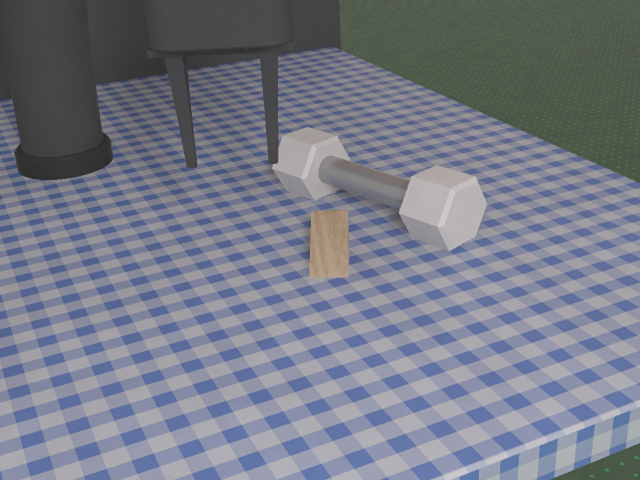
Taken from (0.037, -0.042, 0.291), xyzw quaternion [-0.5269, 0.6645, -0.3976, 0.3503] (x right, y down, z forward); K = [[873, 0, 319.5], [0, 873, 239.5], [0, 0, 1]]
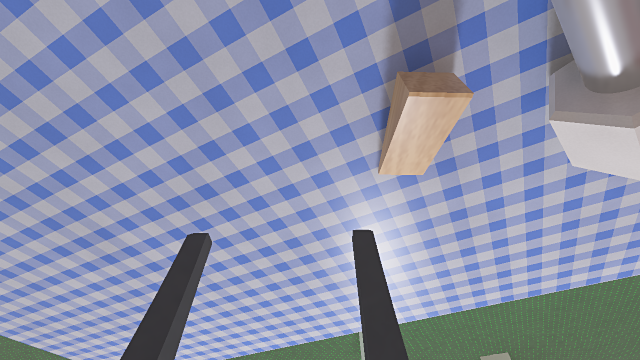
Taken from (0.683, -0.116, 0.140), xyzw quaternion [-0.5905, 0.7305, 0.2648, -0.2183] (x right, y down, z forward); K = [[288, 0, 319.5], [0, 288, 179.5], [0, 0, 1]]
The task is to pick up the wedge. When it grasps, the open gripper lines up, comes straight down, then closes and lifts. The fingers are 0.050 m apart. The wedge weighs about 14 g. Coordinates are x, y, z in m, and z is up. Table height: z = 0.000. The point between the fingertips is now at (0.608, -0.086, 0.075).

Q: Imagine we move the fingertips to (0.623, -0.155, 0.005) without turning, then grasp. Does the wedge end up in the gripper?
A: Yes

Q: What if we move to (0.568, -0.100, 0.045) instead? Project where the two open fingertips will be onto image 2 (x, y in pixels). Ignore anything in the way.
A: (286, 235) and (384, 233)

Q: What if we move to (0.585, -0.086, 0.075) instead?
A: (235, 272) and (360, 270)
